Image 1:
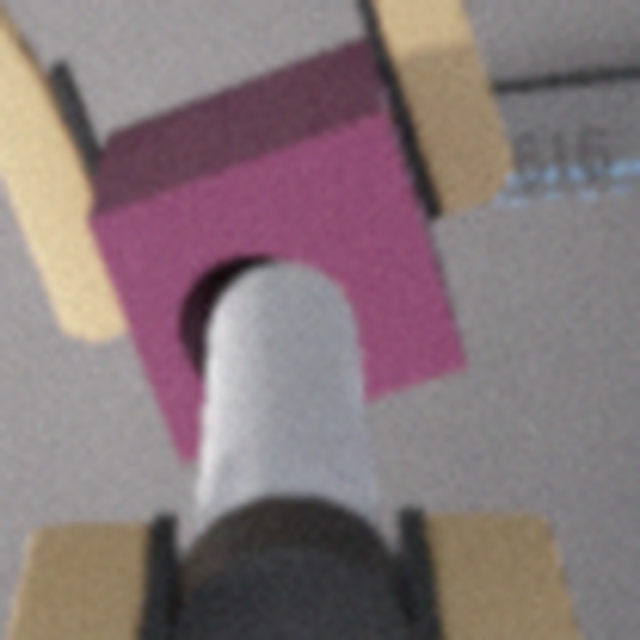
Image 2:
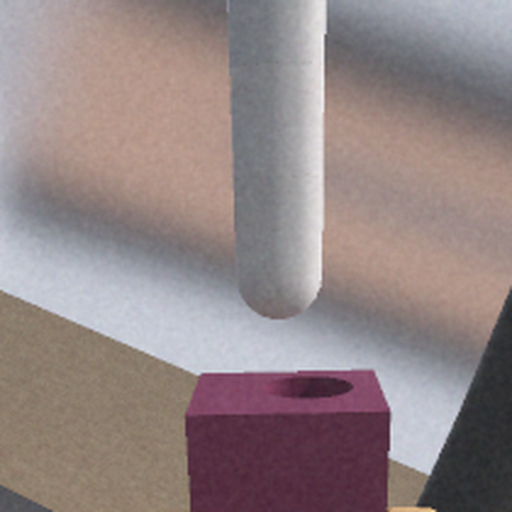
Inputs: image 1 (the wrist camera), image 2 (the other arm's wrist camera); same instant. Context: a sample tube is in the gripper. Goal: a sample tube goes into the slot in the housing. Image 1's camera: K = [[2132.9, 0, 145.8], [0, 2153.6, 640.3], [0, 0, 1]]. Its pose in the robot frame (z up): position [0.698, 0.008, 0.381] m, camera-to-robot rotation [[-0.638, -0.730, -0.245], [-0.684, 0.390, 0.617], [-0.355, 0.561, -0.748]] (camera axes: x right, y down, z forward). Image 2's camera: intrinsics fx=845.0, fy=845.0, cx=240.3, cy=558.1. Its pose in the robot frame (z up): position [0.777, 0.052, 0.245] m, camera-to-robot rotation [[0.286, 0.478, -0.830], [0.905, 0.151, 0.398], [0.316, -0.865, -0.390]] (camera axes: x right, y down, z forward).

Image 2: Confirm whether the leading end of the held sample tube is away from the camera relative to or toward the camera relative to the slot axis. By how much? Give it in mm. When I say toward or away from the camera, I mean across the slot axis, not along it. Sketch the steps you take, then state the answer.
Image 2: leading end at [279, 318], slot at [308, 386]
Image 1: leading end at [284, 314], slot at [251, 326]
Let g be the gap along the axis, d the offset away from image 2's camera, and s the offset to the right in image 2
s ≈ -4.0 mm
In image 2 it looks 9.3 mm out along the axis: 0.97 g + 0.24 d = 9.3
In image 1 it looks -1.0 mm out along the axis: 0.32 g + 0.89 d + 0.32 s = -1.0
Solving: g = 10.4 mm, d = -3.4 mm
=> toward, 3.4 mm
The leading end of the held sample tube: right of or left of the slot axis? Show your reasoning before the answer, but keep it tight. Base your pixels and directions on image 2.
Leading end at [279, 318], slot at [308, 386]
Gap along the axis ≈ 10.5 mm
Pushed straight in, it lands at [280, 393]
Its miss has a component of 28.1 px left
Scale that way ≈ 6.96 px/mm
Offset = 28.1 / 6.96 = 4.0 mm
=> left
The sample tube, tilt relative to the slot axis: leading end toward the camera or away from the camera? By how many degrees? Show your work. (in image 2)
If it were straight, the sample tube would be seen about 80° from end-on
It's seen about 80° from end-on
Its back end leans 80 - 80 = 0°
=> 0 degrees
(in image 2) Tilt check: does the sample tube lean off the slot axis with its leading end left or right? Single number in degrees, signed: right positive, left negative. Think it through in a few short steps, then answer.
Leading end at [279, 318]
30 mm back along its center line: [276, 65]
If it were straight, that would be at [275, 65]
The difference has a component of 0.7 px right
At about 8.23 px/mm, that's 0.7 / 8.23 = 0.1 mm
Its back end leans asin(0.1 / 30) = 0° that way
=> 0
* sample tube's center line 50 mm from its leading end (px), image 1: [289, 578]
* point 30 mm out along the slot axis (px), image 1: [250, 457]
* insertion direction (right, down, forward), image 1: [0.05, -0.45, 0.89]
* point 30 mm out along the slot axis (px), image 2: [308, 159]
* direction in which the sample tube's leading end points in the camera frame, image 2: [0.03, 0.90, 0.43]
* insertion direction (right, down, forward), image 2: [0.03, 0.90, 0.43]
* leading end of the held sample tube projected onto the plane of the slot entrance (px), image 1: [282, 275]
